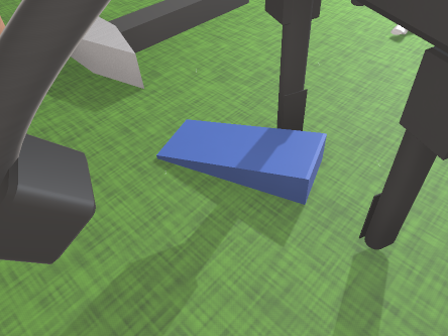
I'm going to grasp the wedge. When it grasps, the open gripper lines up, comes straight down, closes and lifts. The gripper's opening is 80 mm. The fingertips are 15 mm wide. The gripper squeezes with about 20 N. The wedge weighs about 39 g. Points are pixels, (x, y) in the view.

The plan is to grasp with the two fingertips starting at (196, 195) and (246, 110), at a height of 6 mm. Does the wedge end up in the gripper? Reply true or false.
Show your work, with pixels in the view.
Way in: clear.
The fingers overlap it by 6 mm from their tips.
Width at the pads: 38 mm
Once gripped, the pads press on it head-on.
Weight: about 39 g
Center of mass: (257, 155), 21 mm horizontally from the middle of where it's gripped
The pads can hold that.
Answer: true
